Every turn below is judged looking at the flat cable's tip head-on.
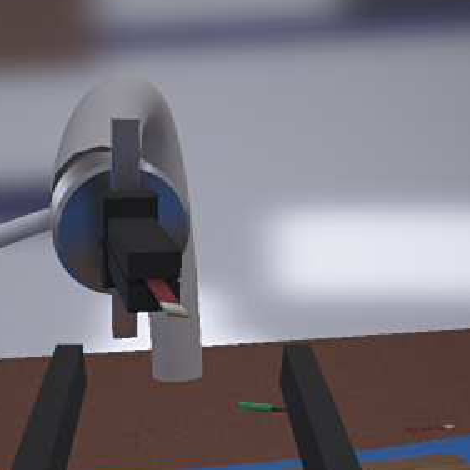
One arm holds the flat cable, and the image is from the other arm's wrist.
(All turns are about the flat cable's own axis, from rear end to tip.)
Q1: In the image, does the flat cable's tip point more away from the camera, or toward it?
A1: toward
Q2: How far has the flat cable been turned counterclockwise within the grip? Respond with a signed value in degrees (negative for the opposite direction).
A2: -14
